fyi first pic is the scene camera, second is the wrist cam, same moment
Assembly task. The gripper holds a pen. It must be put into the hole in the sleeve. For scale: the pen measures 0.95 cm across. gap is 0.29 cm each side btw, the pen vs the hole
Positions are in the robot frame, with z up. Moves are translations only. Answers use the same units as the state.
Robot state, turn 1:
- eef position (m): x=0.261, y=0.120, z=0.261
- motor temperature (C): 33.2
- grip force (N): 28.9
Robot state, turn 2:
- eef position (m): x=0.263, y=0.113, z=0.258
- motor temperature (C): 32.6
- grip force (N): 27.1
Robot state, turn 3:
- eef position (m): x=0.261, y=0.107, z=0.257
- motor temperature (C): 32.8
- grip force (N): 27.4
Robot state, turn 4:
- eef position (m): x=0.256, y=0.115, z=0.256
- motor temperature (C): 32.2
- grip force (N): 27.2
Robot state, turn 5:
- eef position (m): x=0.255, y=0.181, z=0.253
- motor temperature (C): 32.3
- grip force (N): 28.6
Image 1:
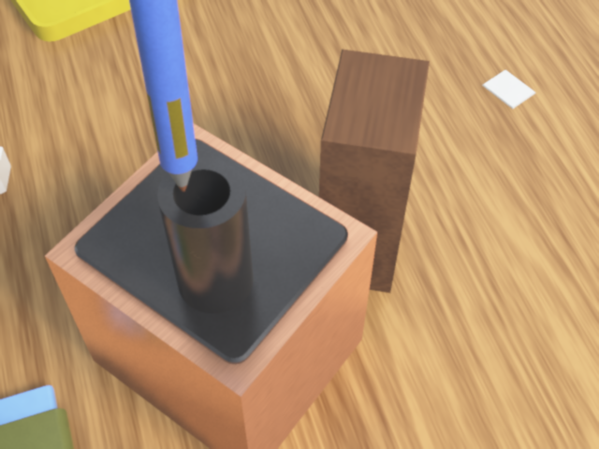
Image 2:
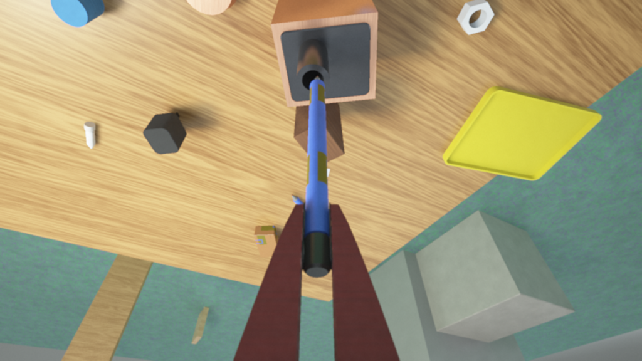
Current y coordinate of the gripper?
0.181 m
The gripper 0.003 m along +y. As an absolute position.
x=0.255, y=0.184, z=0.253
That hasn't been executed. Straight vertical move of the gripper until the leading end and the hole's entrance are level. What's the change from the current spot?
x=0.000, y=0.000, z=-0.001
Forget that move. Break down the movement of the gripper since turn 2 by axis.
x=-0.008, y=0.068, z=-0.005
